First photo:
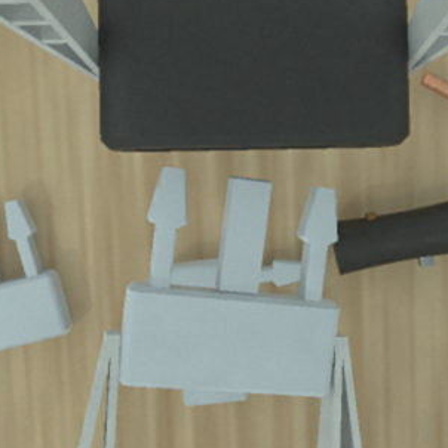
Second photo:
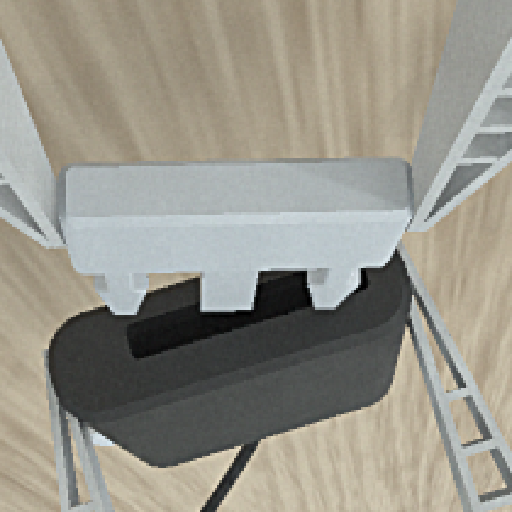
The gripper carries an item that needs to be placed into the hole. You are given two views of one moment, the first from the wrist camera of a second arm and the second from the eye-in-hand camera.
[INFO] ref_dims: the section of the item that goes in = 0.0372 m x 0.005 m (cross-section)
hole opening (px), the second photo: [246, 307]
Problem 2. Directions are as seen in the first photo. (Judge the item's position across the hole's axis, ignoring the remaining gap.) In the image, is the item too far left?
No
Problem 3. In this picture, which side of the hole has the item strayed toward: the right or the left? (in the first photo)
It has strayed toward the right.
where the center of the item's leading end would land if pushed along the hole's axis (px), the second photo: [229, 304]
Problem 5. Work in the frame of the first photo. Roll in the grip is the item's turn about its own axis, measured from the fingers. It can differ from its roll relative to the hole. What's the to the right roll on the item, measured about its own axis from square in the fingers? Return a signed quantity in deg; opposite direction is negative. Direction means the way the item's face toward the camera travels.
0
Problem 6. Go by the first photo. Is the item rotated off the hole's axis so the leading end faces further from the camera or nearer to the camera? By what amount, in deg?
1° nearer
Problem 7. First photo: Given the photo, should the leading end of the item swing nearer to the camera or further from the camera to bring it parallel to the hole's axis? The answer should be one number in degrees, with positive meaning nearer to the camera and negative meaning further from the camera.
-1
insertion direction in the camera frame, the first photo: [-0.02, -1.00, 0.01]
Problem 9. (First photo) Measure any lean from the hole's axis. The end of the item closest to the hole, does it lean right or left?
It leans right.
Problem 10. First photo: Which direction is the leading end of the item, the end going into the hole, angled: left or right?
right
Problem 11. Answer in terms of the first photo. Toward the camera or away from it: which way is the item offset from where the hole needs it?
Away
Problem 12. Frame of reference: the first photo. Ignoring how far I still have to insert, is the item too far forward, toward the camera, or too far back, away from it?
It's too far back.
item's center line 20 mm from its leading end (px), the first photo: [237, 280]
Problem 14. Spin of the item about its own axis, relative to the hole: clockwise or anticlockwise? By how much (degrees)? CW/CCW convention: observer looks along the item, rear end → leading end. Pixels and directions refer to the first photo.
14° clockwise
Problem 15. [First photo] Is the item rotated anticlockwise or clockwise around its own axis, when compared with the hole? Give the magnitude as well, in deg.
14° clockwise
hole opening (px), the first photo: [236, 148]
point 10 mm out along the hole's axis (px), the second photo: [241, 290]
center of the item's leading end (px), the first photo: [250, 178]
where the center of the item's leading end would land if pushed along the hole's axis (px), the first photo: [249, 148]
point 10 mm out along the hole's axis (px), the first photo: [237, 200]
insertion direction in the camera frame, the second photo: [0.06, 0.17, 0.98]
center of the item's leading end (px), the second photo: [225, 295]
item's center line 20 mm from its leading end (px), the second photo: [231, 249]
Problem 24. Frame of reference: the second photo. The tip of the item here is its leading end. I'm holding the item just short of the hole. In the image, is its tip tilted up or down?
Down
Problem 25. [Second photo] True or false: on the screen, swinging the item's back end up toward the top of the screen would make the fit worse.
True
